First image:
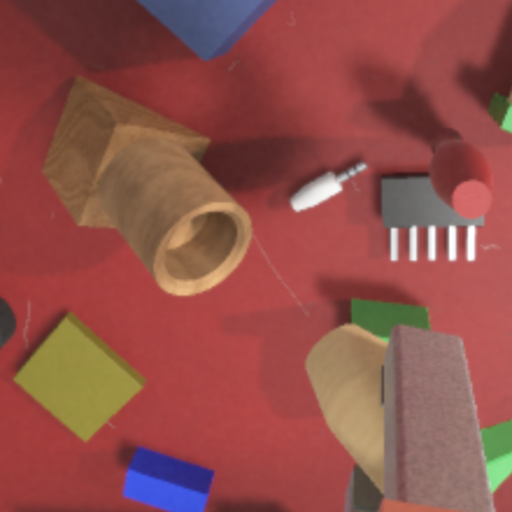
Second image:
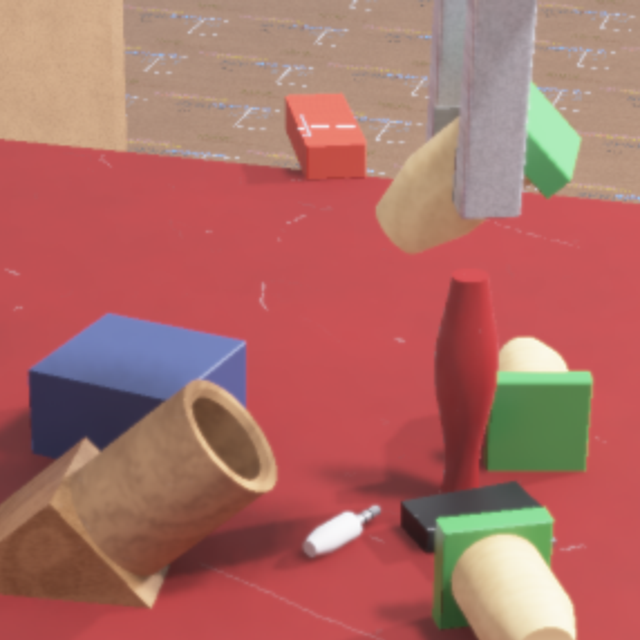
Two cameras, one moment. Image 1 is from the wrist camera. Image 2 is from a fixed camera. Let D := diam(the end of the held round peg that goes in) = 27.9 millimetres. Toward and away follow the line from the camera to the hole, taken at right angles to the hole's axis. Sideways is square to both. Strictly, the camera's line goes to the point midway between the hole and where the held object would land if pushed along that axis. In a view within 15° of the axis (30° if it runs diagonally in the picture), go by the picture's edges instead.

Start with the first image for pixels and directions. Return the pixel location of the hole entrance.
[204, 250]
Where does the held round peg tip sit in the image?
[333, 349]
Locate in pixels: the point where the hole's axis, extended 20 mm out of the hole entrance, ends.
[233, 284]
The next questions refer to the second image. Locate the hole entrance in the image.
[230, 435]
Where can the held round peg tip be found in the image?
[396, 229]
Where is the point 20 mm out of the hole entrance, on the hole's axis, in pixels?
[279, 398]
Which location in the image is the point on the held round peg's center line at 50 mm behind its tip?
[527, 124]
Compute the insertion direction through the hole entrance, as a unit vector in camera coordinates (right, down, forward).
[-0.72, 0.53, 0.45]
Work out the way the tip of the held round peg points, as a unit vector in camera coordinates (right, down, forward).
[-0.70, 0.53, 0.49]
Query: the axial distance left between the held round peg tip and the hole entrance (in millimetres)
75.5 mm
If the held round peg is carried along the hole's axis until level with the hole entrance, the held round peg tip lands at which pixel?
[211, 373]
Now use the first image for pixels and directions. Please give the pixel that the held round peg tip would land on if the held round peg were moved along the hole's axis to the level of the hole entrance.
[193, 199]
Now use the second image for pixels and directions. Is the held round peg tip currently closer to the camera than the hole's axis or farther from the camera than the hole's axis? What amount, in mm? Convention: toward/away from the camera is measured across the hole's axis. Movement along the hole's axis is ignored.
farther, 16.0 mm
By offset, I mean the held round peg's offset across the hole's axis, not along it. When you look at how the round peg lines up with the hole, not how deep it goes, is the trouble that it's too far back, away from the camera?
Yes
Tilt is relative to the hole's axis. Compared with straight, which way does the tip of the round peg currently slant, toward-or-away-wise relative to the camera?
Away from the camera
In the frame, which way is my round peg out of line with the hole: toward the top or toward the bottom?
top
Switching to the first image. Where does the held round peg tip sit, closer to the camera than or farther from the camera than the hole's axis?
closer
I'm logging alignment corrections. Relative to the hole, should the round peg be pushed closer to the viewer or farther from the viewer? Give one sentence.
It should be pushed farther from the viewer.
